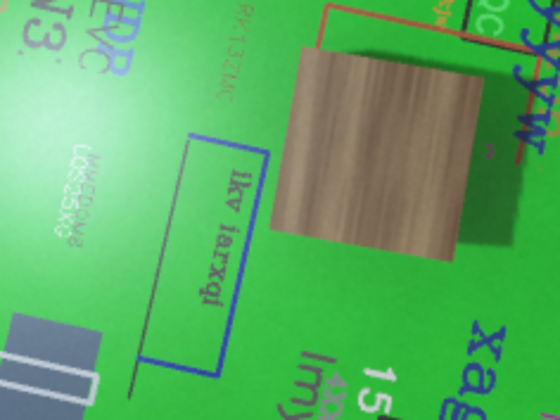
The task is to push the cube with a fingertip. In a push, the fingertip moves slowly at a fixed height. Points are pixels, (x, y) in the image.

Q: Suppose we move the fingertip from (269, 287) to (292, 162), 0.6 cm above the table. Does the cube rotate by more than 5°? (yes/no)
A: yes
